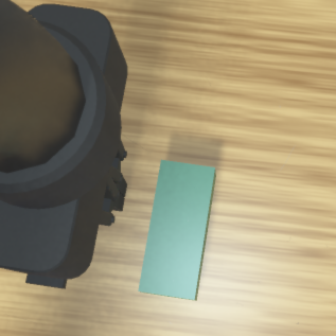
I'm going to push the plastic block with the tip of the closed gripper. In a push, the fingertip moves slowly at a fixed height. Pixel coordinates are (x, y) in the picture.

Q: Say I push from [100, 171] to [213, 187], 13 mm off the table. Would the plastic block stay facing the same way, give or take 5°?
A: No.
